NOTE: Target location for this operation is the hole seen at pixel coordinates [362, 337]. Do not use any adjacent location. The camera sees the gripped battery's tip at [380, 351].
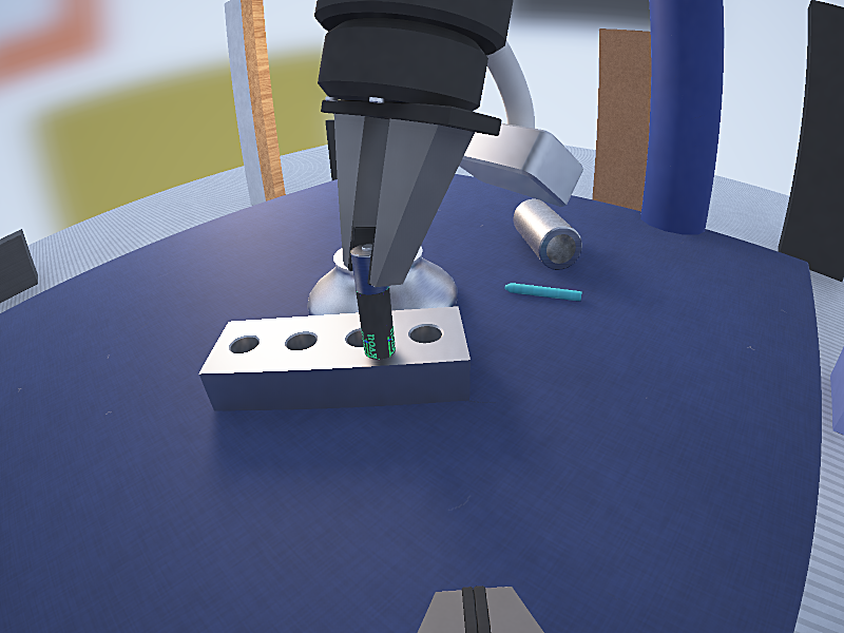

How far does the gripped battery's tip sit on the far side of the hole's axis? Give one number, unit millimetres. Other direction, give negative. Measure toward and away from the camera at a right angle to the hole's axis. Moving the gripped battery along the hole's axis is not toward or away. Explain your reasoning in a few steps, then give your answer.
Lower end at [380, 351], hole at [362, 337]
Gap along the axis ≈ 0.1 mm
Pushed straight in, it lands at [380, 351]
Its miss has a component of 16.3 px towards the camera
Scale that way ≈ 1.18 px/mm
Offset = 16.3 / 1.18 = 13.8 mm
=> -13.8
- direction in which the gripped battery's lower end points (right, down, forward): [0.05, 0.86, 0.51]
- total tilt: 0°
